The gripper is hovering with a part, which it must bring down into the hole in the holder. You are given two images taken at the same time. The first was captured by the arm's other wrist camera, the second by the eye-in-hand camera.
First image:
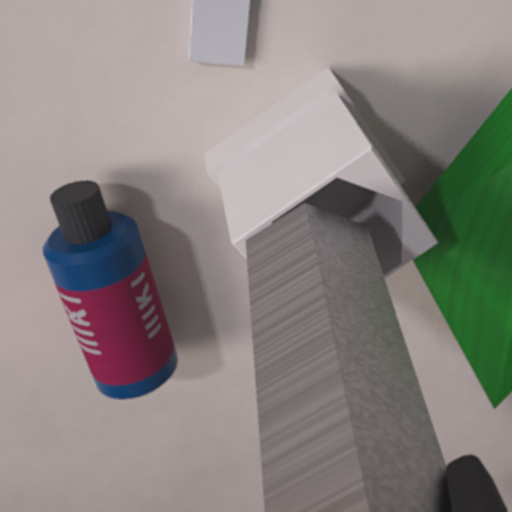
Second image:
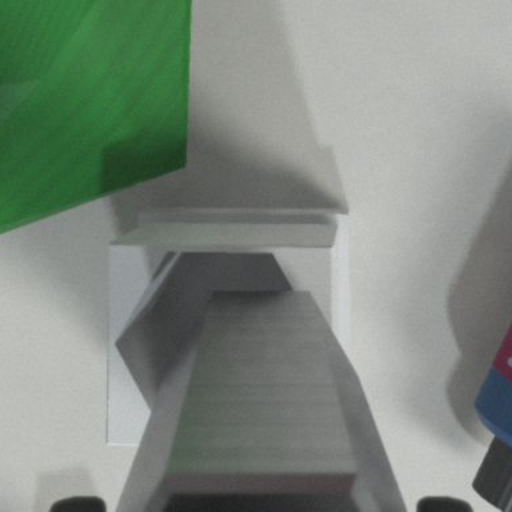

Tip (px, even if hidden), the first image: (308, 257)
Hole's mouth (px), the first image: (340, 243)
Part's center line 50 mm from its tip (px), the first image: (342, 432)
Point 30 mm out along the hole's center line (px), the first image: (375, 323)
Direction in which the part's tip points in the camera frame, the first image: [-0.18, -0.54, 0.82]
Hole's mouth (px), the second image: (219, 346)
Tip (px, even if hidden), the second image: (261, 374)
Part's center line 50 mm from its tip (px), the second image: (261, 482)
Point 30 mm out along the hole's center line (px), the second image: (190, 392)
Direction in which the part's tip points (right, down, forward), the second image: [0.00, 0.07, 1.00]
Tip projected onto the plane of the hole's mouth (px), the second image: (263, 370)
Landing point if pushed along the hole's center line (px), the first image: (305, 250)
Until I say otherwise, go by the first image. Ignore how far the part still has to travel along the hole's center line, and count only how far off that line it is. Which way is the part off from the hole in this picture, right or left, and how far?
Left, 8.0 mm
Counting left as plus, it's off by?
8.0 mm
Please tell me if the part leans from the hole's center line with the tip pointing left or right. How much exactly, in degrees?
Right, 5°
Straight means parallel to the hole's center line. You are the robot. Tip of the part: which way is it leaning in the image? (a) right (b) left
a
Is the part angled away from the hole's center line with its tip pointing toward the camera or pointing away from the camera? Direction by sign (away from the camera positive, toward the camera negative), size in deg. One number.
-1
